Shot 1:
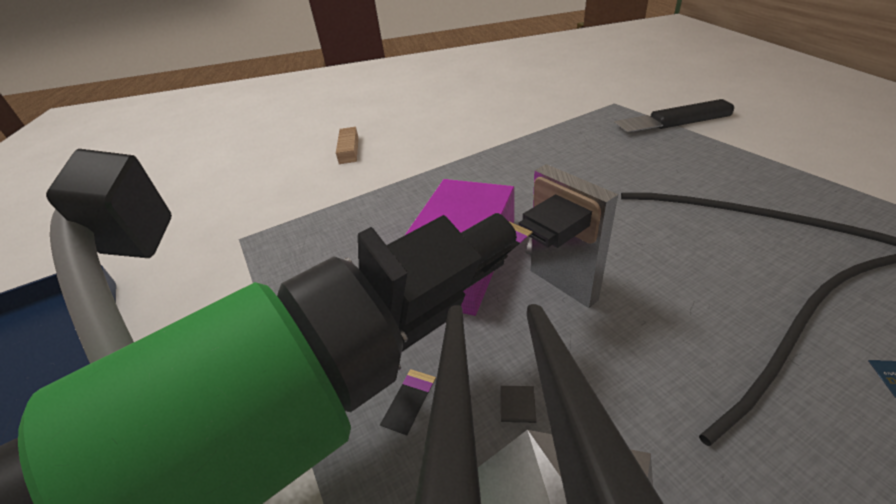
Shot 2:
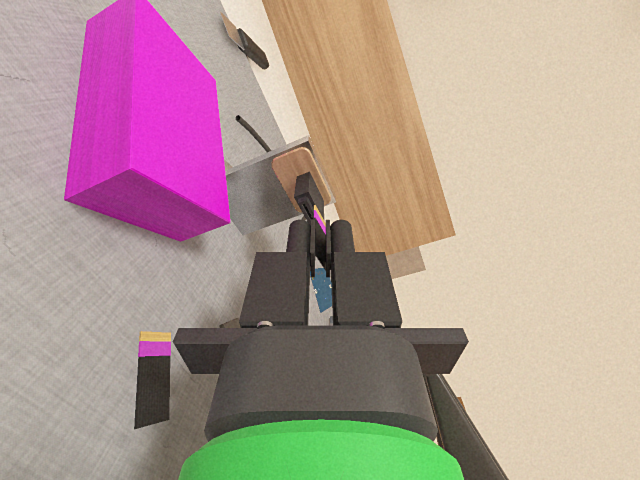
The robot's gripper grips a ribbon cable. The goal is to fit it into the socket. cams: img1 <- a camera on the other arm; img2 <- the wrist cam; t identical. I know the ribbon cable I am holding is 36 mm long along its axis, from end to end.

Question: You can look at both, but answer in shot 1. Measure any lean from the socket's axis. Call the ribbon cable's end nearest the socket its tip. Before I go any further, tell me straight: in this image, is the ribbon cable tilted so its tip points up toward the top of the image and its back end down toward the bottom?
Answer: Yes
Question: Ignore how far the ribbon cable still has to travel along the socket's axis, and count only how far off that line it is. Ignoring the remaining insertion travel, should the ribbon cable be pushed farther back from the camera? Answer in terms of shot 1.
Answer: Yes.
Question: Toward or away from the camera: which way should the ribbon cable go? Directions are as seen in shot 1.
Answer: Away from the camera
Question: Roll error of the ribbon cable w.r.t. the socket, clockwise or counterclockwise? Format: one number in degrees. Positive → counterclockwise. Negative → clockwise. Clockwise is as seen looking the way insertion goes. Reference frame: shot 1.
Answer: 0
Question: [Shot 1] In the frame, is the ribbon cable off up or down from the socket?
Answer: up
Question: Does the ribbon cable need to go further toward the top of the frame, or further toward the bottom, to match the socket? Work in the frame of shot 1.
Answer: Further toward the bottom
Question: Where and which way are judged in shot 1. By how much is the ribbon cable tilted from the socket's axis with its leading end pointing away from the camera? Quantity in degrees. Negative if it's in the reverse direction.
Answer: 3
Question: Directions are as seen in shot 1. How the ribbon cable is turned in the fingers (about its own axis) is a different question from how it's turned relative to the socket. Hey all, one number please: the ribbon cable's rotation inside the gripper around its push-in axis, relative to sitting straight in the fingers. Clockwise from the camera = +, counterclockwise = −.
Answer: -23°
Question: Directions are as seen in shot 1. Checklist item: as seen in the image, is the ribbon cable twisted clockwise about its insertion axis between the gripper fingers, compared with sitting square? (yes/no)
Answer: No
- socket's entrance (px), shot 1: (533, 234)
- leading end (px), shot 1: (519, 226)
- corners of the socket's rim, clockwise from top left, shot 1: (521, 227), (545, 240), (545, 242), (521, 229)
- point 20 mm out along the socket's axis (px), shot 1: (505, 252)
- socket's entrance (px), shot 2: (309, 215)
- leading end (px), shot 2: (320, 214)
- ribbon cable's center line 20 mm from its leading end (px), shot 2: (320, 240)
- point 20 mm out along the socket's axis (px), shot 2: (308, 235)
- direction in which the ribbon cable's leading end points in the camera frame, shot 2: [-0.01, -0.73, 0.68]
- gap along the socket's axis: 8 mm
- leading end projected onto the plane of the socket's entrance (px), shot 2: (320, 207)
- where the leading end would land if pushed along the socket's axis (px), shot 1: (529, 220)
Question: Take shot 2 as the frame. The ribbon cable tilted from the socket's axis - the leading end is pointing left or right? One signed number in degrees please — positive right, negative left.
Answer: -1
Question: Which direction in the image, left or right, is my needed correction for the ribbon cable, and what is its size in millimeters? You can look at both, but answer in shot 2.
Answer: Left, 6 mm
